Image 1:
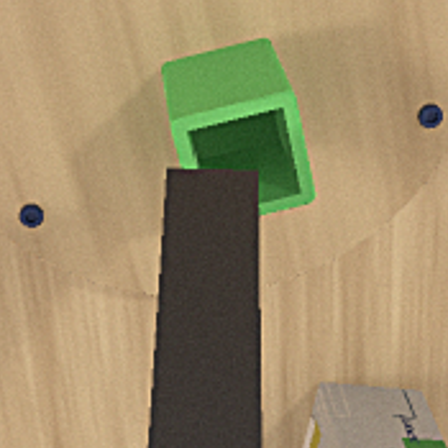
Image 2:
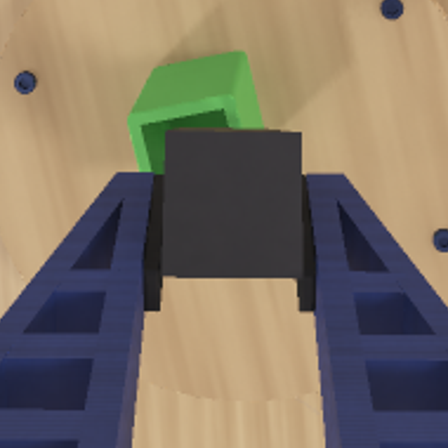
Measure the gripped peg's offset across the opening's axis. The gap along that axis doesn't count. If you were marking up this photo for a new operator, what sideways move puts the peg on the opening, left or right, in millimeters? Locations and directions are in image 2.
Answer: Left, 6.0 mm
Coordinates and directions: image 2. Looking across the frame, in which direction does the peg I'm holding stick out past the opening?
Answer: To the right.
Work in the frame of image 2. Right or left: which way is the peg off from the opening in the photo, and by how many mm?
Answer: Right, 6.0 mm
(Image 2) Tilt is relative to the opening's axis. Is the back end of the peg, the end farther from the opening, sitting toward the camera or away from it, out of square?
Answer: Toward the camera
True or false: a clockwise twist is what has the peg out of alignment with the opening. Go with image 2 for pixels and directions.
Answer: True
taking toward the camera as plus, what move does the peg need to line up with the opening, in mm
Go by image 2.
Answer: -3.8 mm
